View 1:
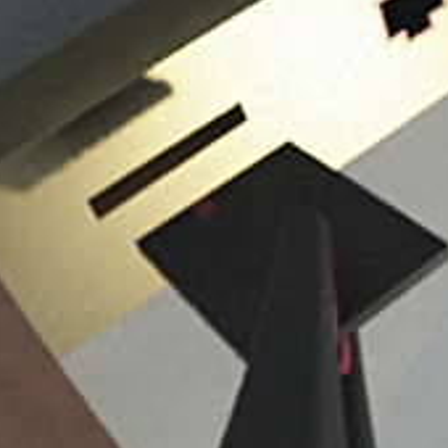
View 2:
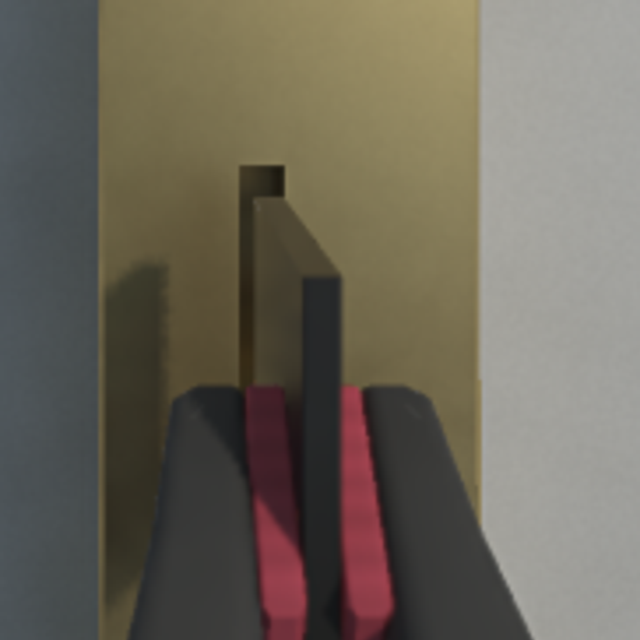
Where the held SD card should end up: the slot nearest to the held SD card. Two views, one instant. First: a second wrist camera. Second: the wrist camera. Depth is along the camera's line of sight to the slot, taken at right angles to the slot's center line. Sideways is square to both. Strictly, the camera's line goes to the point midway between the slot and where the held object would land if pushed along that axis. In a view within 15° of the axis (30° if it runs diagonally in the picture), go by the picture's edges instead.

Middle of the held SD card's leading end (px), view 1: (214, 193)
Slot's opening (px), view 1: (170, 159)
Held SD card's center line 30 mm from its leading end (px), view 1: (353, 307)
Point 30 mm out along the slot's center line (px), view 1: (286, 254)
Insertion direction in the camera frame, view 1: [-0.56, -0.38, 0.74]
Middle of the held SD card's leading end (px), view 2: (269, 358)
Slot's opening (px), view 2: (262, 319)
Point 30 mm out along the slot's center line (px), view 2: (302, 420)
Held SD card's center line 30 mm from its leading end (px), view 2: (318, 493)
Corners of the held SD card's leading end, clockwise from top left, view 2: (254, 196), (283, 196), (283, 519), (255, 519)
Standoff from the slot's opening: 13 mm
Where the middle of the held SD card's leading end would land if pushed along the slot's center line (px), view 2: (254, 320)
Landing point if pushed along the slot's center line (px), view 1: (168, 155)
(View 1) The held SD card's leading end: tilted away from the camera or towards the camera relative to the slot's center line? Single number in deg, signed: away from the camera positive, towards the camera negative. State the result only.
0
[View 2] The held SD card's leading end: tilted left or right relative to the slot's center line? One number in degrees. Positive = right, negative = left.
0
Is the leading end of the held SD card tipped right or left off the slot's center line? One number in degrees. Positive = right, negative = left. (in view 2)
0
